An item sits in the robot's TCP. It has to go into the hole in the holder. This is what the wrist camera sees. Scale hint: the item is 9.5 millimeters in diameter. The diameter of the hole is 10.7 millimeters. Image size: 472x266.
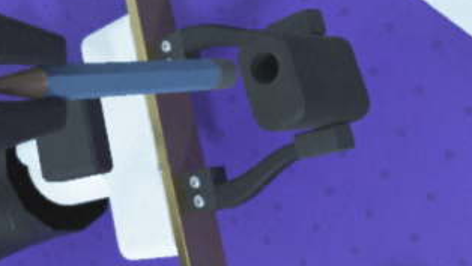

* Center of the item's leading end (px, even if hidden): (227, 73)
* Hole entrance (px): (264, 68)
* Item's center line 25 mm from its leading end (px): (172, 76)
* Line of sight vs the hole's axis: 34°
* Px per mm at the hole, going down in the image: 3.1
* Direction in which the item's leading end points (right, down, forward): [0.77, -0.04, 0.64]
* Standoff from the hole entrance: 19 mm
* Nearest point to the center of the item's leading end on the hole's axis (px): (229, 67)
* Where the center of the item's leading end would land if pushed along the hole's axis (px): (262, 73)
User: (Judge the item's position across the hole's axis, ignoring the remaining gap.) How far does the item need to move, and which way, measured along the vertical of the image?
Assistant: 2 mm toward the top
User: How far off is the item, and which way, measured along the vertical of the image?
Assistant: 2 mm toward the bottom
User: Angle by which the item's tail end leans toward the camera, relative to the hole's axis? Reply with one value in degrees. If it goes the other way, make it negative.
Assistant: -1
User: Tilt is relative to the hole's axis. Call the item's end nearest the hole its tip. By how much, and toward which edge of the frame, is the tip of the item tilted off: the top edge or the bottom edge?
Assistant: 2° toward the top edge
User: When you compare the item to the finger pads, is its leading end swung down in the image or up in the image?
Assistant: Up
